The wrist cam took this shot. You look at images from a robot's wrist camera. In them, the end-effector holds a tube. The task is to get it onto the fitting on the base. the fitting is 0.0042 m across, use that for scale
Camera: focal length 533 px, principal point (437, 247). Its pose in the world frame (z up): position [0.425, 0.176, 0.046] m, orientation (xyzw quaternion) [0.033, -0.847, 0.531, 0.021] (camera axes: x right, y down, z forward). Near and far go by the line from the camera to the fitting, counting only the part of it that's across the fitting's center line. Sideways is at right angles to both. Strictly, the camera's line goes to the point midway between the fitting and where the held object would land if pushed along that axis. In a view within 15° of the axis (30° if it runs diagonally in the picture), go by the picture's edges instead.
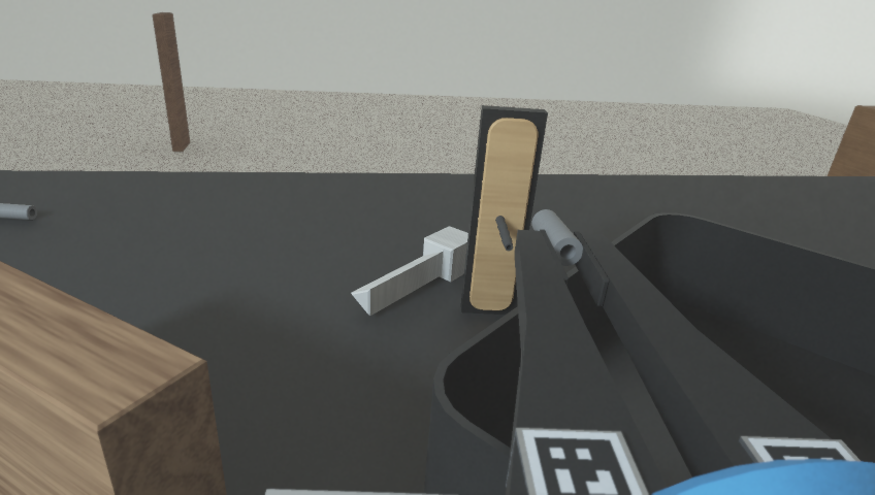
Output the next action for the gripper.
Swing the tube's back end 4 degrees left and 3 degrees away from the camera, pivoting on its leading end. Move the tube 0.0153 m left and 0.0175 m away from the camera. Then guide it straight on.
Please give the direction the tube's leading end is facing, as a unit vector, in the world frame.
[0.09, -0.99, -0.08]
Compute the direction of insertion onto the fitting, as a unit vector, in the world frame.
[0.05, -1.00, 0.00]
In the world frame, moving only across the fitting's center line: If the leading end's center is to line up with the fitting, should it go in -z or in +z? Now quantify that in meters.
0.0226 m -z
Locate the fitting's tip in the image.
(509, 247)
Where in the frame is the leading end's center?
(544, 221)
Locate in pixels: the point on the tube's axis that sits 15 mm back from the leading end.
(556, 237)
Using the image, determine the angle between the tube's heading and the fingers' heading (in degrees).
5
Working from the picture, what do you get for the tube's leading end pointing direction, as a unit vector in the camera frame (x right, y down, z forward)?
[-0.07, -0.37, 0.93]
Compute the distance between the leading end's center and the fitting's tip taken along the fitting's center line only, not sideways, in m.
0.0260
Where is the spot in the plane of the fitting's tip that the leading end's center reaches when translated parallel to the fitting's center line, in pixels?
(530, 194)
